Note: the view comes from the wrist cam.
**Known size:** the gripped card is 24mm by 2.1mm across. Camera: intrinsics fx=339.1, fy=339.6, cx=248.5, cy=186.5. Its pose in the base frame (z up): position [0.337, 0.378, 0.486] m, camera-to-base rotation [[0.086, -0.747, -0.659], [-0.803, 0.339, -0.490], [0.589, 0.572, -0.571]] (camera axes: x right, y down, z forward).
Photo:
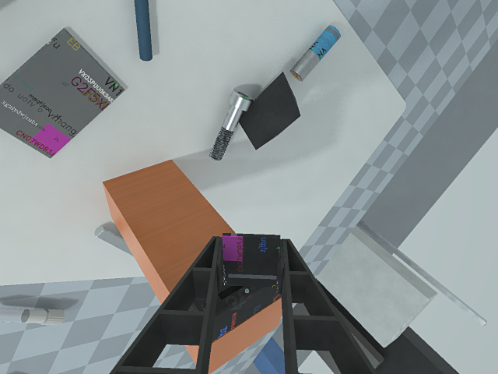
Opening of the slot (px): [241, 283]
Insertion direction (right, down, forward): [-0.09, 0.75, 0.66]
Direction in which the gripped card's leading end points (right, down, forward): [-0.02, 0.81, 0.59]
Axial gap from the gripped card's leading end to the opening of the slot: 7.1 mm
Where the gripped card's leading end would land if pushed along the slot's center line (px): [248, 293]
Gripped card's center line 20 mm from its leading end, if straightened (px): [253, 258]
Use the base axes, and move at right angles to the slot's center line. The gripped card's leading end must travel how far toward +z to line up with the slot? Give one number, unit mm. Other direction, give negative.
-5.9
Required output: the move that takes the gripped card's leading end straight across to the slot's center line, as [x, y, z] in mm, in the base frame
[0.0, 0.0, -5.9]
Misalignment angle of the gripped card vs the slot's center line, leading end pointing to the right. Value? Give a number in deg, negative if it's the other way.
4.3
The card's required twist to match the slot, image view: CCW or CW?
CCW
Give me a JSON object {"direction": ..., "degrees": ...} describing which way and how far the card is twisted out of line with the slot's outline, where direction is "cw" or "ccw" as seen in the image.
{"direction": "cw", "degrees": 38.3}
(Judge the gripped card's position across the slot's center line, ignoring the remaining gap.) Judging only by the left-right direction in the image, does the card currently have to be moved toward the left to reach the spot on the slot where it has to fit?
Yes
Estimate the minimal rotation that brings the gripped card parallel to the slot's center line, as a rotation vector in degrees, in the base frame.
[0, -7, 0]
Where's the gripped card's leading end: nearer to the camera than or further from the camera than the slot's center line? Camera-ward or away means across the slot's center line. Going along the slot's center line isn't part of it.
Nearer
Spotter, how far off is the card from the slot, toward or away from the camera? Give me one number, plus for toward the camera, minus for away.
+4.4 mm
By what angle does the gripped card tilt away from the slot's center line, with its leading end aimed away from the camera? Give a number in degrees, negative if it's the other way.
-4.9
